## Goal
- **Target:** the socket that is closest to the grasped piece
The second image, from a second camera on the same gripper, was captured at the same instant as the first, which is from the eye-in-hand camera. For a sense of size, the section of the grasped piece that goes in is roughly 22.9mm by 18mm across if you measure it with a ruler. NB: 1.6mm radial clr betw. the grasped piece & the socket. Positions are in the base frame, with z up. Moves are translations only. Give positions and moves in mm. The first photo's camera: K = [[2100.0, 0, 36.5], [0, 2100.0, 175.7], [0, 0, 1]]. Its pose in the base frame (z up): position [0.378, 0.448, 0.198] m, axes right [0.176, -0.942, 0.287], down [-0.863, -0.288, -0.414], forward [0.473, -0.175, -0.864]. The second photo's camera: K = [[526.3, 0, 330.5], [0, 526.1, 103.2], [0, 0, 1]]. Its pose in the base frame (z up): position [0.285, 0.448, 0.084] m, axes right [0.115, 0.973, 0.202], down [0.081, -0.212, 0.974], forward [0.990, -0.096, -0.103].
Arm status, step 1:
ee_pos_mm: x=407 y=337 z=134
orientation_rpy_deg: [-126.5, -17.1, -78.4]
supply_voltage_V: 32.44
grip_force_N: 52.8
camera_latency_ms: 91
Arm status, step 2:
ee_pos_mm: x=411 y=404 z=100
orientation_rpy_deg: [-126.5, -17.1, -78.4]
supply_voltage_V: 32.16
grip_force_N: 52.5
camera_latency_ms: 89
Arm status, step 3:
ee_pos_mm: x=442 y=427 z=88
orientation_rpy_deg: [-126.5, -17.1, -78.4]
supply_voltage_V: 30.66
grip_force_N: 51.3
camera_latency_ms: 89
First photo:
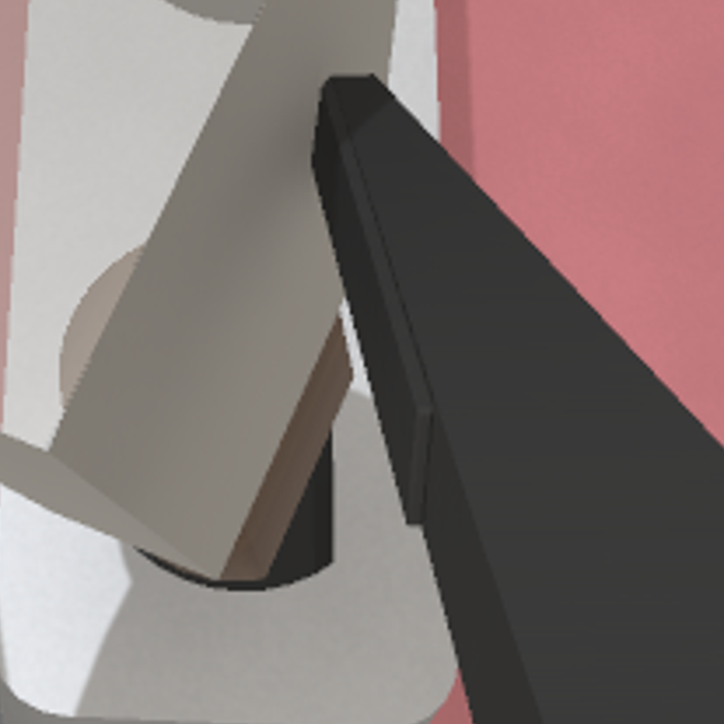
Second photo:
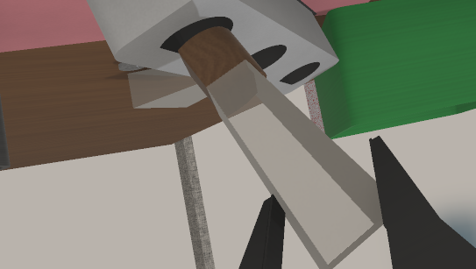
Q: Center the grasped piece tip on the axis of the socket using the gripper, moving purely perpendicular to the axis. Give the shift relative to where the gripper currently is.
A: x=2 y=0 z=0
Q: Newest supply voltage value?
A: 30.66 V
